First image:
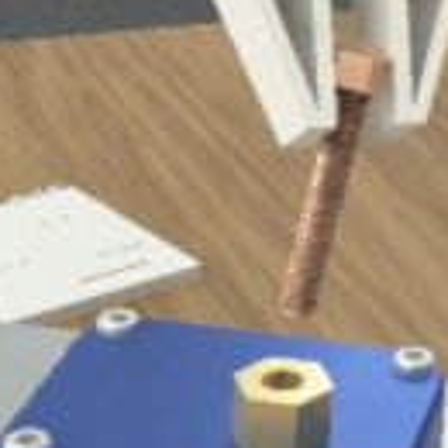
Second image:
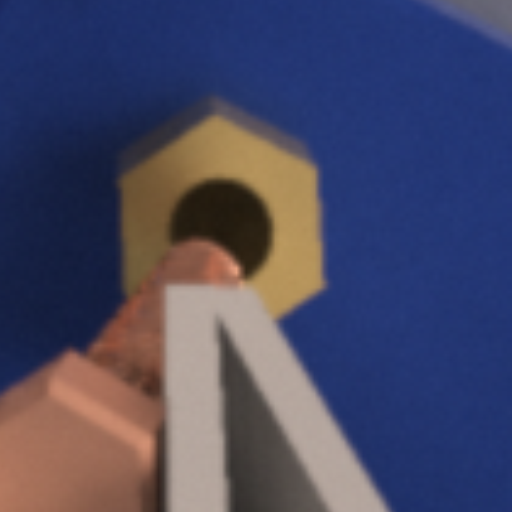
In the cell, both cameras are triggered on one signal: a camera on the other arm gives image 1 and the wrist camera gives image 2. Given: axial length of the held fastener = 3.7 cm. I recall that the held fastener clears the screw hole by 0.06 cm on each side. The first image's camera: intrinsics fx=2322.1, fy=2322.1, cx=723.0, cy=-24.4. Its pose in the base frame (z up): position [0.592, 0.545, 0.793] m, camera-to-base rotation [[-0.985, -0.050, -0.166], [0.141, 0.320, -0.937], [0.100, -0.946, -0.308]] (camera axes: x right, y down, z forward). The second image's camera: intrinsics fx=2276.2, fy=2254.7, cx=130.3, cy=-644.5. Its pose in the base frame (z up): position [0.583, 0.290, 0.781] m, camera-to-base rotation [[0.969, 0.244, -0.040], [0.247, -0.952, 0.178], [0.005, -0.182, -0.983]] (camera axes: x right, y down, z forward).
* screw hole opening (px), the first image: (283, 380)
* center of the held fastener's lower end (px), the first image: (297, 311)
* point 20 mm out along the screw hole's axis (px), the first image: (289, 243)
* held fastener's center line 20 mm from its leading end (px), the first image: (331, 172)
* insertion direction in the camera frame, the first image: [-0.10, 0.95, 0.31]
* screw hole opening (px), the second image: (221, 232)
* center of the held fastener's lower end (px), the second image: (198, 286)
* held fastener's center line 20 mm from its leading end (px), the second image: (133, 383)
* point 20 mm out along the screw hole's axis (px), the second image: (239, 312)
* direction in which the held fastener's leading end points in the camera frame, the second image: [0.18, 0.18, 0.97]
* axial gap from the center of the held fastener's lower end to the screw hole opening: 9.6 mm
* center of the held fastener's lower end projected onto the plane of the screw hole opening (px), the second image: (192, 250)
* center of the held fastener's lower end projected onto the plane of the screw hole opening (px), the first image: (294, 375)
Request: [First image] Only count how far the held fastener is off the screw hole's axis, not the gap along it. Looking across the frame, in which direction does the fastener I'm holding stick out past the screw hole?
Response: To the right.
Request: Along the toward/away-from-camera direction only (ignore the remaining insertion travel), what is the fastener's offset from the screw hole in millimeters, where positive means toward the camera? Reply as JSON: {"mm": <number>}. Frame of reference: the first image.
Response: {"mm": -1.4}
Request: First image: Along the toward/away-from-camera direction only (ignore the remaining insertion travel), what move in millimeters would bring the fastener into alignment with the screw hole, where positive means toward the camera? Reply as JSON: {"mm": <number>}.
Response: {"mm": 1.4}
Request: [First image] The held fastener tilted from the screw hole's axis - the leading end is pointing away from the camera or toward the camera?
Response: toward
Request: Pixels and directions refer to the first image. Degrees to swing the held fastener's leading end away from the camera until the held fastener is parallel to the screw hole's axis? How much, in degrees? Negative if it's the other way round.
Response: 3
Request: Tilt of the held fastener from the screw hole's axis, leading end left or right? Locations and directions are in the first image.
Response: left
